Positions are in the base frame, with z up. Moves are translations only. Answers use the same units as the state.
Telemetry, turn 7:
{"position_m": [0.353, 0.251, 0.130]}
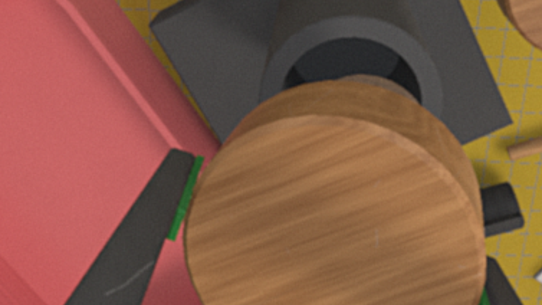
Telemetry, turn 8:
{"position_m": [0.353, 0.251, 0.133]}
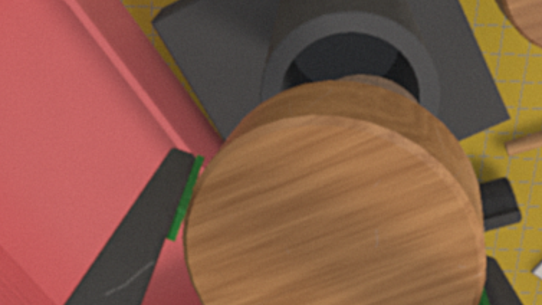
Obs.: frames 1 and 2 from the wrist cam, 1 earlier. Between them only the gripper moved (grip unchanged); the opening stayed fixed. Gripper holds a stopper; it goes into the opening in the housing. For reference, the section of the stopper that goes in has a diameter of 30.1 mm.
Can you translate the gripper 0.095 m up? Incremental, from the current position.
[0.000, 0.000, 0.095]
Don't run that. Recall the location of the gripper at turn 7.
[0.353, 0.251, 0.130]
